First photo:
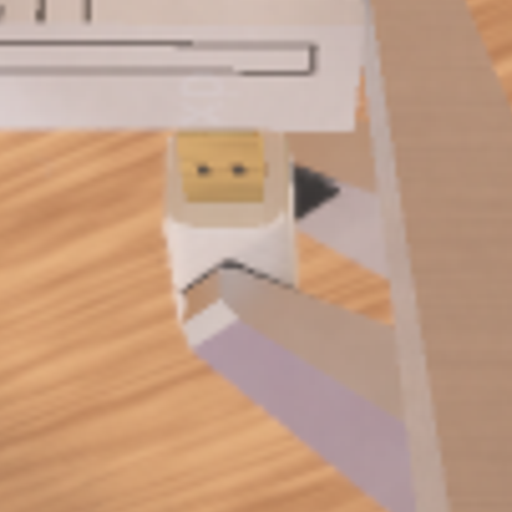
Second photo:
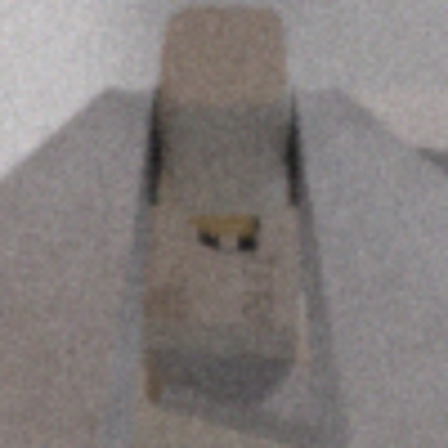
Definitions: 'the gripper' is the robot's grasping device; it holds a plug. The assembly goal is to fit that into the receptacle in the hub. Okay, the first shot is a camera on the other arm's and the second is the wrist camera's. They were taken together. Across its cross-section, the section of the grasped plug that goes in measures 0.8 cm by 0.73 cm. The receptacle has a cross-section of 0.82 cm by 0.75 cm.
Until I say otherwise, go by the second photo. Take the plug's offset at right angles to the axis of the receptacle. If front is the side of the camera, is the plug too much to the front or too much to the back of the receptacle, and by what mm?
Too much to the front, 3 mm.
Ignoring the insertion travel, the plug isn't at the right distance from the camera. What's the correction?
Move it farther from the camera.
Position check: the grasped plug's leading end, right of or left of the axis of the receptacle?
Left
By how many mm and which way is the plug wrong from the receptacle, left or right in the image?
1 mm left
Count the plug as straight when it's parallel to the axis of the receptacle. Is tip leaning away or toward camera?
away
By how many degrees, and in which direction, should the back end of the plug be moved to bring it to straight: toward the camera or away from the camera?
5°, away from the camera
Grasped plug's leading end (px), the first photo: [218, 103]
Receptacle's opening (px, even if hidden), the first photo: [193, 50]
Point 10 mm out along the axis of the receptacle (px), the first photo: [191, 111]
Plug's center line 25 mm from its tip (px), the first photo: [234, 244]
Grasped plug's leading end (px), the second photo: [221, 206]
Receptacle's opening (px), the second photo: [228, 224]
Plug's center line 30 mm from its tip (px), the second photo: [224, 94]
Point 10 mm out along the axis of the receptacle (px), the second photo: [229, 186]
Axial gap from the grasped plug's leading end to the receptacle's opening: 0.010 m
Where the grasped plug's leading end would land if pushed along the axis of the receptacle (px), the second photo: [221, 242]
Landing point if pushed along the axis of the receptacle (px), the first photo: [220, 43]
